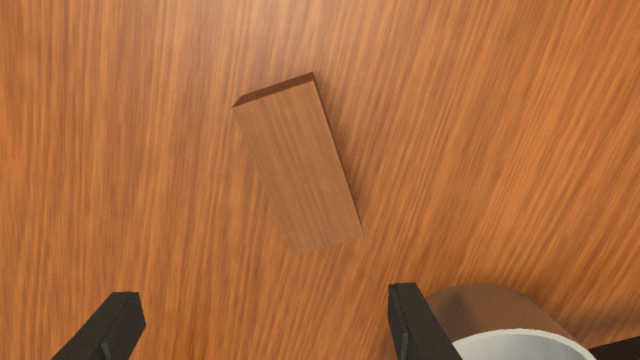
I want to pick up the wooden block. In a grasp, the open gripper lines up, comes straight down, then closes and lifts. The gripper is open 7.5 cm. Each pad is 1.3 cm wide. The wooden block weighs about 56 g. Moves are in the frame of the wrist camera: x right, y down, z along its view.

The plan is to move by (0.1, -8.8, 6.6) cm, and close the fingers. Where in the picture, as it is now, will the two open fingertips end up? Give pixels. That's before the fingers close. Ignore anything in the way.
(205, 75) and (366, 70)

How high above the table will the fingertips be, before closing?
1.5 cm

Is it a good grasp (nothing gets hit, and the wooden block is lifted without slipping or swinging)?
No.

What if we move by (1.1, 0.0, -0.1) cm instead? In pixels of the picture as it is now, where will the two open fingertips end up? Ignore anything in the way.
(177, 309) and (422, 301)

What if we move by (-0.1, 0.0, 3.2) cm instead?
(176, 282) and (371, 276)
